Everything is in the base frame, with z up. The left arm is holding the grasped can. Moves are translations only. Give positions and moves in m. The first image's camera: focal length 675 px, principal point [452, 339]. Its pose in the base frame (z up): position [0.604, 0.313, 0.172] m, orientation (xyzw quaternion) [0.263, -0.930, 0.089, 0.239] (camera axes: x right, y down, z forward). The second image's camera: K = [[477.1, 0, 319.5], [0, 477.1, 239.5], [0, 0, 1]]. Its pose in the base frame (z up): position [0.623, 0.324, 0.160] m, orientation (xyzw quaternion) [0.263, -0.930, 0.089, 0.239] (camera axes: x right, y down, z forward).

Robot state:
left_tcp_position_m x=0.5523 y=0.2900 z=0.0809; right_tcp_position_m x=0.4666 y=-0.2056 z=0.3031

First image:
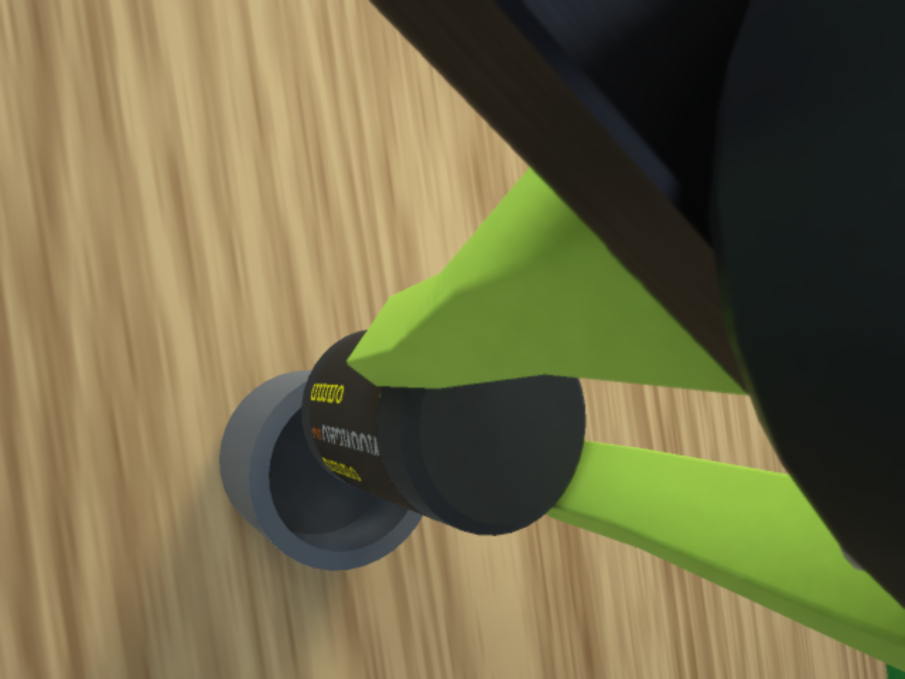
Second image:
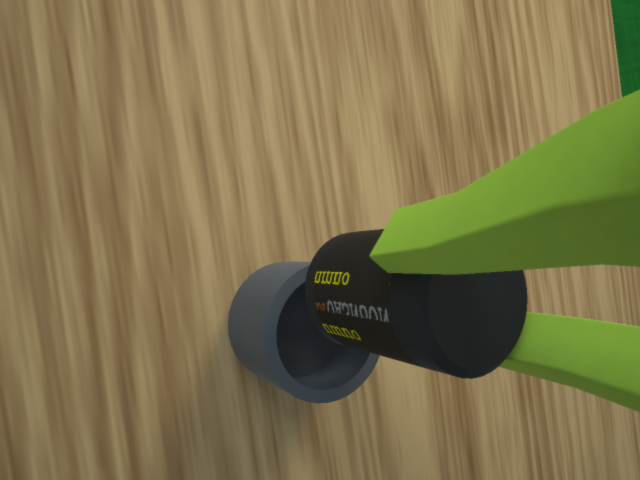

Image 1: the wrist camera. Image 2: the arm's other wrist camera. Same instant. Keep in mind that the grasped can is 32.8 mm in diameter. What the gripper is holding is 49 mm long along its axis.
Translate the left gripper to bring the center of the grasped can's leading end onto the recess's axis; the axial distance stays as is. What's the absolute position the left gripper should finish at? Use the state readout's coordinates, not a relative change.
x=0.5468 y=0.3028 z=0.0809
